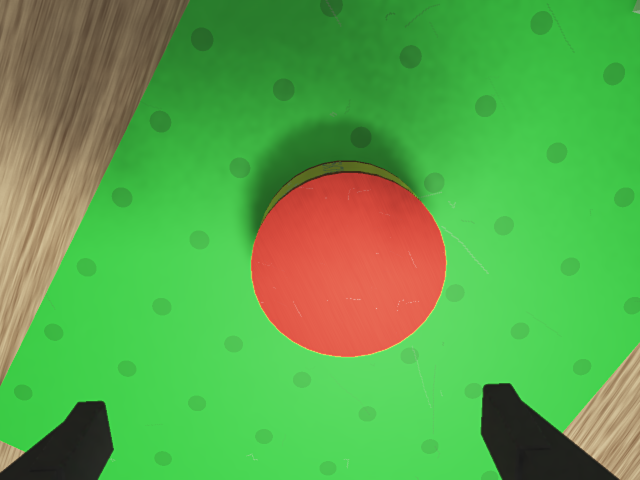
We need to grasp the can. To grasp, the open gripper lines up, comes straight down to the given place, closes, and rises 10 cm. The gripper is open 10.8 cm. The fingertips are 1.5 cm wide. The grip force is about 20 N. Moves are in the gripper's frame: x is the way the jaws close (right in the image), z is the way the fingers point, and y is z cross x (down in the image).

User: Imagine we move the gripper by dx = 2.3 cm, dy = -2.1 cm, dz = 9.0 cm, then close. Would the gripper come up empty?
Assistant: No.

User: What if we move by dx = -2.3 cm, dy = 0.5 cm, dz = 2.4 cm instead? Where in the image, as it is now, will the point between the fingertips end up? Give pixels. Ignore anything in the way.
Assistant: (231, 391)

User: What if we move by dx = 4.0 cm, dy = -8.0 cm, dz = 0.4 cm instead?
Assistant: (433, 129)

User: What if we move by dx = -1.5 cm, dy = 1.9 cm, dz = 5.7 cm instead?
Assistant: (266, 373)

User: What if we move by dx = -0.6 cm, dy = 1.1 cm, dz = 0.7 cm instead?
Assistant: (279, 434)
